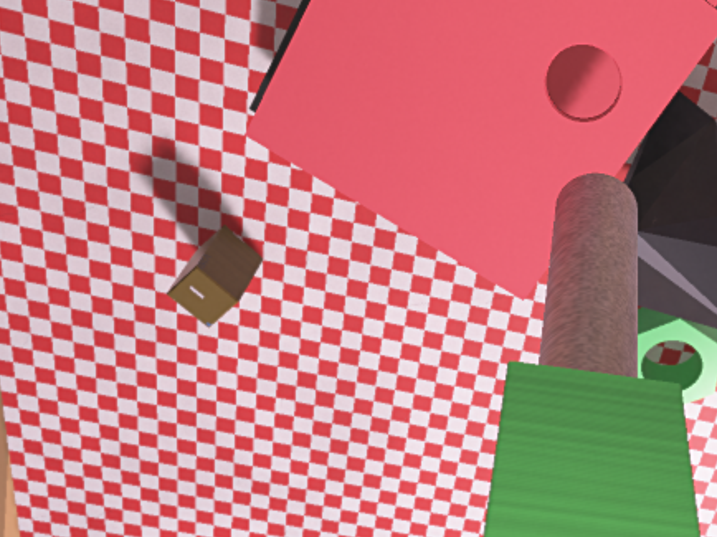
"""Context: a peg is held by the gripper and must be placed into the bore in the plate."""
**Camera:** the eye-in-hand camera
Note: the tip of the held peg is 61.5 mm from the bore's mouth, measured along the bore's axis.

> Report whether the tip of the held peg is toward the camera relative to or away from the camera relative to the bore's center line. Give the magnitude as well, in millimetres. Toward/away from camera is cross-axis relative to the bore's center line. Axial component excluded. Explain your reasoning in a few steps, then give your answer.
Tip at (596, 210), bore at (583, 83)
Gap along the axis ≈ 61.5 mm
Pushed straight in, it lands at (598, 104)
Its miss has a component of 19.9 px away from the camera
Scale that way ≈ 4.16 px/mm
Offset = 19.9 / 4.16 = 4.8 mm
Answer: away, 4.8 mm
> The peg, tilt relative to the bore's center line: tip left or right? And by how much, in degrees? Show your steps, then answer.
Tip at (596, 210)
30 mm back along its center line: (591, 298)
If it were straight, that would be at (595, 283)
The difference has a component of 2.8 px left
At about 5.77 px/mm, that's 2.8 / 5.77 = 0.5 mm
Its rear end leans asin(0.5 / 30) = 1° that way, so its tip points right
Answer: right, 1°
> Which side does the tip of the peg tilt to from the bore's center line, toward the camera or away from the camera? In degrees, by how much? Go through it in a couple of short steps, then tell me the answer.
Tip at (596, 210)
30 mm back along its center line: (591, 298)
If it were straight, that would be at (595, 283)
The difference has a component of 15.9 px away from the camera
At about 5.12 px/mm, that's 15.9 / 5.12 = 3.1 mm
Its rear end leans asin(3.1 / 30) = 6° that way, so its tip points toward the camera
Answer: toward, 6°
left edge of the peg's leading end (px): (555, 208)
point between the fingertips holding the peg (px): (576, 478)
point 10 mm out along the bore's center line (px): (582, 97)
